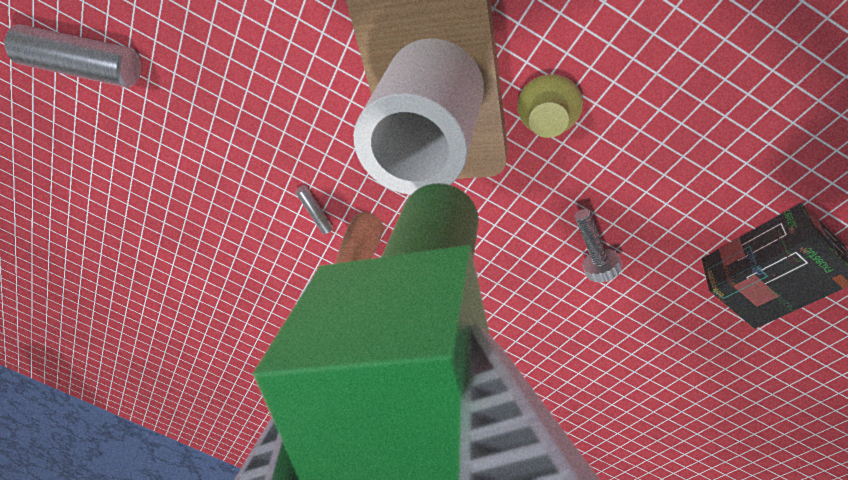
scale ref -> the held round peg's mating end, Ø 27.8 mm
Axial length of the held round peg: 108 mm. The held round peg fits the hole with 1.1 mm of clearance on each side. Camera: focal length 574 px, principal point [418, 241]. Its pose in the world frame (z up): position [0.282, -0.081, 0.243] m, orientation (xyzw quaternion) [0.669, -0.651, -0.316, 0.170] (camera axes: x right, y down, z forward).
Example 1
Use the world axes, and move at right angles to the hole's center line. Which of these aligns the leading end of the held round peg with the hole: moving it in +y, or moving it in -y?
+y
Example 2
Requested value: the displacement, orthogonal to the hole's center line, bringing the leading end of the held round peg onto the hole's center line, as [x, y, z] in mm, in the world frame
[16.0, 15.0, 0.0]
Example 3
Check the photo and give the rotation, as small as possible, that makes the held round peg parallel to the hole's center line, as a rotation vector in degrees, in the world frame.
[-3, -13, 0]
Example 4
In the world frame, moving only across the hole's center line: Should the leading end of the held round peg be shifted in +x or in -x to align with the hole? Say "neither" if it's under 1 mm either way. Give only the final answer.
+x
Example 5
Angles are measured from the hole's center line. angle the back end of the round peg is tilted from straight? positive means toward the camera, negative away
+13.6°
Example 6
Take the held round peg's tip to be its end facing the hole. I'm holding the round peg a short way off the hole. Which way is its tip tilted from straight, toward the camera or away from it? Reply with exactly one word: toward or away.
away
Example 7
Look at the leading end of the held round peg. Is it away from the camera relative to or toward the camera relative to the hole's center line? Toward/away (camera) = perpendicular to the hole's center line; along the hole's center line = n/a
Away
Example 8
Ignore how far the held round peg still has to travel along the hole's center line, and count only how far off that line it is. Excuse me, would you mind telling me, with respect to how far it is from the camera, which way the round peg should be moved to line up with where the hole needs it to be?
Nearer the camera
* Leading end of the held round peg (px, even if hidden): [440, 217]
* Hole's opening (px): [409, 148]
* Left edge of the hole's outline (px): [371, 134]
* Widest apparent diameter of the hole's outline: 80 px
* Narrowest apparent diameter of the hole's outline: 67 px
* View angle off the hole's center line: 33.7°
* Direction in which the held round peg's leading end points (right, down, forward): [0.15, -0.45, 0.88]
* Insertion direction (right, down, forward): [0.20, -0.64, 0.74]
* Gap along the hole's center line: 19.5 mm
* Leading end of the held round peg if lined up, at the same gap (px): [397, 177]
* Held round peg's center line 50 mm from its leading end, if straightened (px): [411, 319]
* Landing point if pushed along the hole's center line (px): [449, 186]
